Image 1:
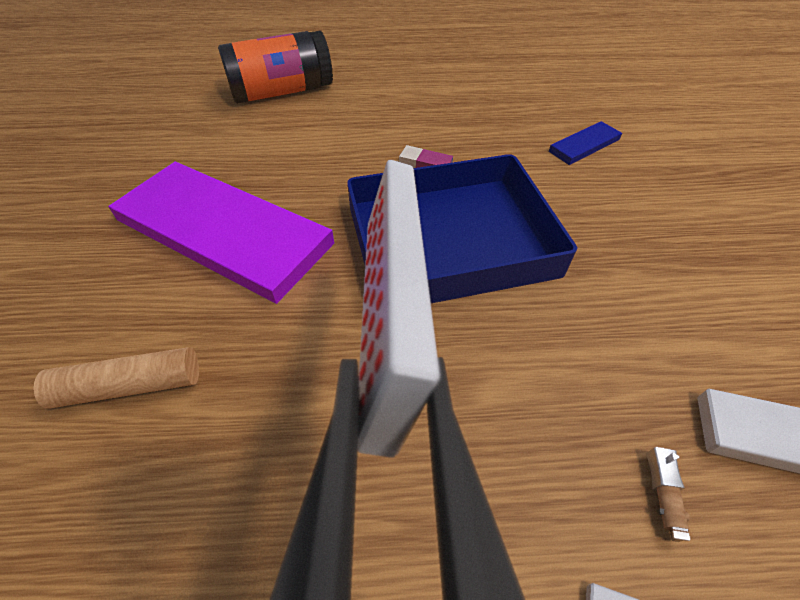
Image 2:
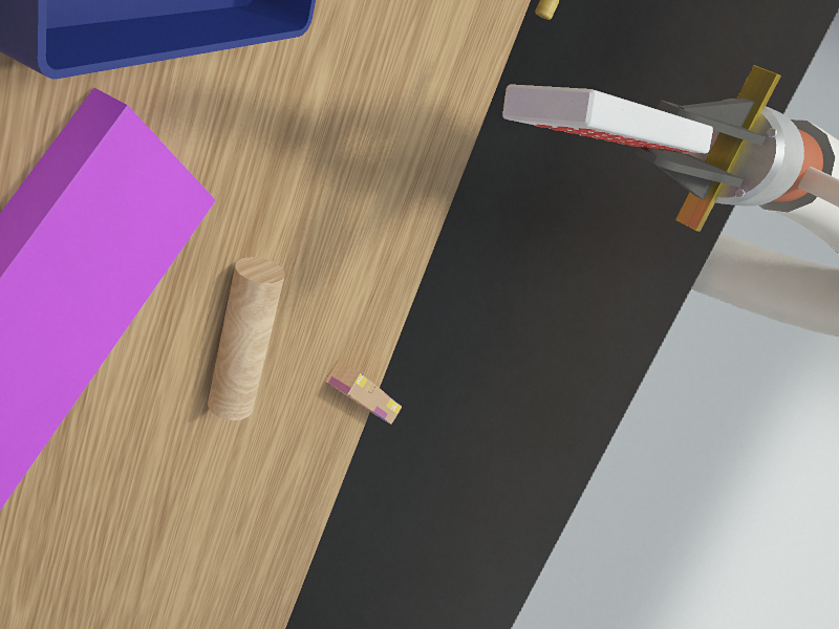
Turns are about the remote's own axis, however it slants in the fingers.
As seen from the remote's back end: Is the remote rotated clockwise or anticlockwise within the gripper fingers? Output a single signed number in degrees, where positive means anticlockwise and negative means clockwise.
-17
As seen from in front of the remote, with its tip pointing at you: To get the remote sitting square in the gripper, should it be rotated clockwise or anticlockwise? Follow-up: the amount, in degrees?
17° clockwise
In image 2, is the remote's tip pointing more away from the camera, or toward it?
Toward
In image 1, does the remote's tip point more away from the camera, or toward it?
Away
